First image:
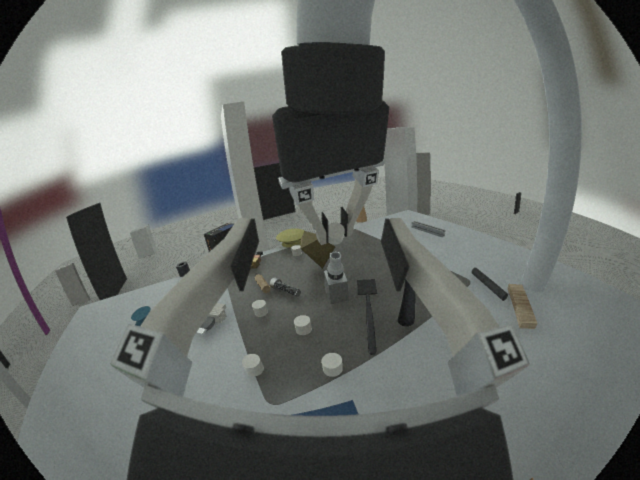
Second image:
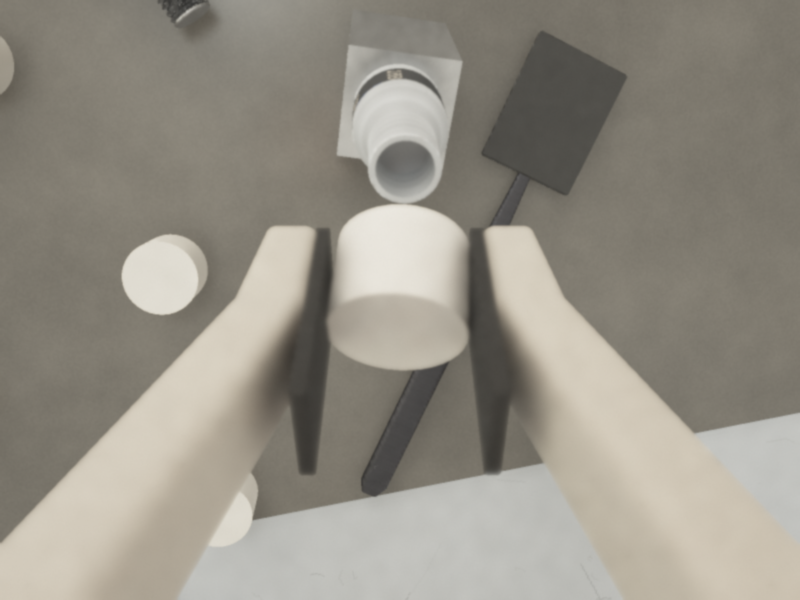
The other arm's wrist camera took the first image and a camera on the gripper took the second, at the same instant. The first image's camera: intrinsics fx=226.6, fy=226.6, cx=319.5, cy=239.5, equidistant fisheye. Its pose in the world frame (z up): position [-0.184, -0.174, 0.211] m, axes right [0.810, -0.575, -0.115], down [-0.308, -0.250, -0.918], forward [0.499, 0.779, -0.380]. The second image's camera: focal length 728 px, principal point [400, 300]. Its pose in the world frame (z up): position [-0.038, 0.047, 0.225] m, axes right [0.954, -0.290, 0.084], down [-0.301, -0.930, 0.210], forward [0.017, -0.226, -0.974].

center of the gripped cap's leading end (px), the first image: [334, 236]
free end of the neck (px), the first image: [335, 255]
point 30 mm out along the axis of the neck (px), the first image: [335, 237]
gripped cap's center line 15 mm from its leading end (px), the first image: [335, 231]
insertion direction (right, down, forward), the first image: [0.05, 0.76, 0.65]
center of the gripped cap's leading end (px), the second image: [403, 248]
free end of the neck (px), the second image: [405, 169]
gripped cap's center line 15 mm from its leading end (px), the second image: [397, 326]
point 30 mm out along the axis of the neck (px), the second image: [413, 235]
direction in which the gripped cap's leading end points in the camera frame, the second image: [0.07, -0.82, 0.57]
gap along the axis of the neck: 33.2 mm
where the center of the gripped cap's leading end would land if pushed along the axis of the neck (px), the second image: [396, 173]
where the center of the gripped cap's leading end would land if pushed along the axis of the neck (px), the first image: [334, 256]
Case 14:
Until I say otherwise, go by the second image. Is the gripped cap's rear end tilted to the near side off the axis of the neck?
no
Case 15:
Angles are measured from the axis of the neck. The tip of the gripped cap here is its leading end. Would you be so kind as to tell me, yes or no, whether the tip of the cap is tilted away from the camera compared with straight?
No
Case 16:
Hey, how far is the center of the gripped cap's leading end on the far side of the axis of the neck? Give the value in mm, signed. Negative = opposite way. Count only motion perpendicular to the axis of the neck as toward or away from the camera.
+0.6
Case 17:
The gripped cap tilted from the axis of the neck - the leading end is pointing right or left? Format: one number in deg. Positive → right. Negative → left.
+8.3
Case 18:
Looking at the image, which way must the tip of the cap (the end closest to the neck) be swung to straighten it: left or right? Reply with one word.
left
